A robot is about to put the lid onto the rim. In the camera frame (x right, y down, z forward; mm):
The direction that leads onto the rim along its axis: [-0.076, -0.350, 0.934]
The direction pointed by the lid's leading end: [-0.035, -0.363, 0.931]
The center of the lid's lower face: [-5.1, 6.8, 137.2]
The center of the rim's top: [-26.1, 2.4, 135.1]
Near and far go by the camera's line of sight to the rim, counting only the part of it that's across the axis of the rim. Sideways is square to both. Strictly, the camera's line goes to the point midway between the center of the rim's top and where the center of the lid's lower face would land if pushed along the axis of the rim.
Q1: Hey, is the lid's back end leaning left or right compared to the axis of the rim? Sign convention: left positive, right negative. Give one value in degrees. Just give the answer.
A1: 2
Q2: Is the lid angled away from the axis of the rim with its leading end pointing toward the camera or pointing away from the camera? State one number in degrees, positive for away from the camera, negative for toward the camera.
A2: -1
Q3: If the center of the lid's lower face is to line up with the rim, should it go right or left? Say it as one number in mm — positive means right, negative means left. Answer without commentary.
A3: -21.4
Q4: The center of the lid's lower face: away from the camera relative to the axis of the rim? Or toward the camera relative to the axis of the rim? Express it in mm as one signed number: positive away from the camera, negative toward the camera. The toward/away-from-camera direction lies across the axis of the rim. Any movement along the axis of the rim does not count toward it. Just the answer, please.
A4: 2.4
